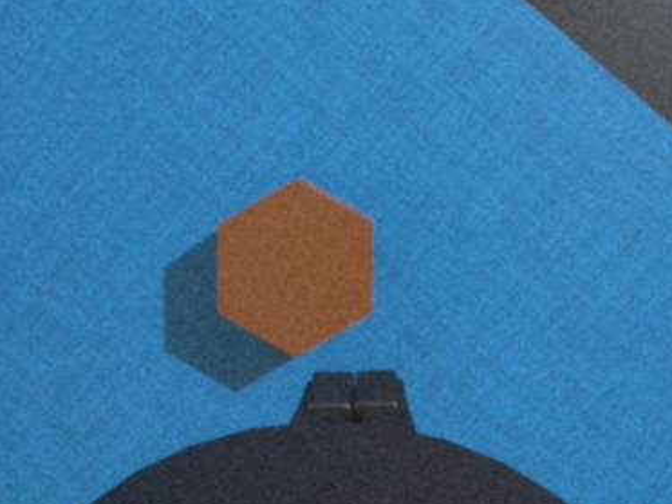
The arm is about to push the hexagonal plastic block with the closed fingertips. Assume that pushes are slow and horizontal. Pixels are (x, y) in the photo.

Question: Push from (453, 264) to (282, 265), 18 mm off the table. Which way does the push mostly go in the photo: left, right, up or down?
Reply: left

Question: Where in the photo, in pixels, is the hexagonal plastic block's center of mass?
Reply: (299, 263)

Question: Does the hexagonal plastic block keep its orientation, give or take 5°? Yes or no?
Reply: Yes
